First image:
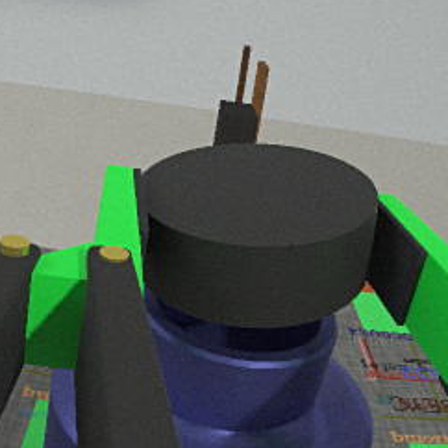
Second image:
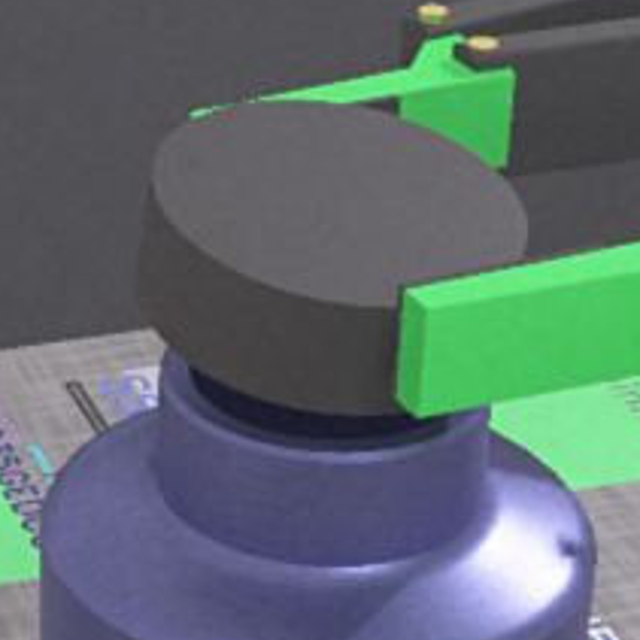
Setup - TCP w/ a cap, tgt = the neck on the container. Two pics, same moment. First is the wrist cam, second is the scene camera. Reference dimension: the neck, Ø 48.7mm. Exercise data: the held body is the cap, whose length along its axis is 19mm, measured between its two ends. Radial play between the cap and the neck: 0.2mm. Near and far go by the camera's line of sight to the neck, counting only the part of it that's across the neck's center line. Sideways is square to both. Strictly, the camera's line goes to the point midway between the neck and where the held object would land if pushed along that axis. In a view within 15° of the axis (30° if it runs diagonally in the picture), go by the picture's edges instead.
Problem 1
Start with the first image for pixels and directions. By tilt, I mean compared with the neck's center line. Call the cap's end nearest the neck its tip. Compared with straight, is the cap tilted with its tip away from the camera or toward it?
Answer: It's tilted with its tip away from the camera.
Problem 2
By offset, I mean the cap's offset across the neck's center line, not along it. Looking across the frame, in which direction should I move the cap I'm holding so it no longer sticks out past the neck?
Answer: To the left.
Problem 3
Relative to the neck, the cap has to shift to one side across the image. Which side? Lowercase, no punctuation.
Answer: left
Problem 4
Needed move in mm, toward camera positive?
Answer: 1.8 mm
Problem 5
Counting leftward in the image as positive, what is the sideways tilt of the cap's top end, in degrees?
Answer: 7.9°
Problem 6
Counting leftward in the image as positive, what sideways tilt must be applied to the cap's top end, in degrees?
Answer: -7.9°
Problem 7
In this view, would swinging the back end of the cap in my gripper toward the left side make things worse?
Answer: Yes
